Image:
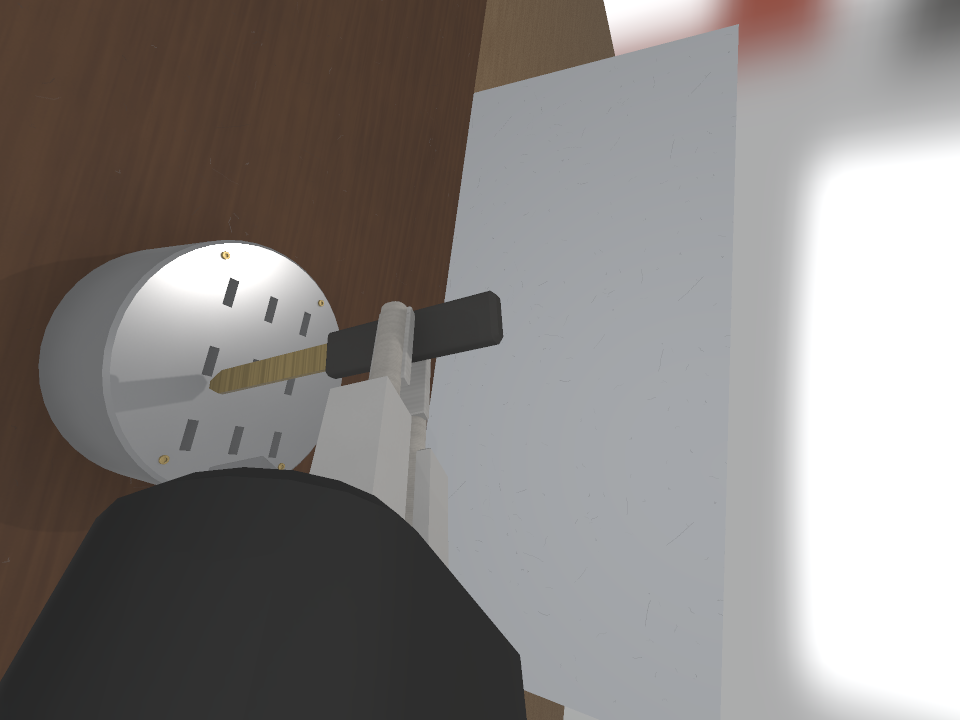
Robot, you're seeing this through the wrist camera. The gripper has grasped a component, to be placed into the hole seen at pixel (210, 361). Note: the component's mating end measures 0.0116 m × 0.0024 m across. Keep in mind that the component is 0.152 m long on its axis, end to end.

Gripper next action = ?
Tilt the component's tail end 13° toward the bottom of the picture and 3° nearer to the camera, pivoting on its tip. Shift the component 11.5 mm toward the top of the picture. Then guide it straight in.
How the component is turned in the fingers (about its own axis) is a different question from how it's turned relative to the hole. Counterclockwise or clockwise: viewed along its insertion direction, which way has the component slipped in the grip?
It has slipped counterclockwise in the grip.
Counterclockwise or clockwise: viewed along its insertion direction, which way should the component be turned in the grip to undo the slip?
It should be turned clockwise in the grip.
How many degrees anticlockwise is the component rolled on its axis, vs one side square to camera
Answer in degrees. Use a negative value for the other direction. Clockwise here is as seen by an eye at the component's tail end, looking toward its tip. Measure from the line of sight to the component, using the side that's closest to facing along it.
-26
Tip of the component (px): [210, 384]
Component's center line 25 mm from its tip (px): [247, 376]
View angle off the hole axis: 32°
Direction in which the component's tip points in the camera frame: [-0.91, 0.19, 0.38]
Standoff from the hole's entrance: 2.4 mm
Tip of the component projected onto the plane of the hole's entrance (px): [207, 384]
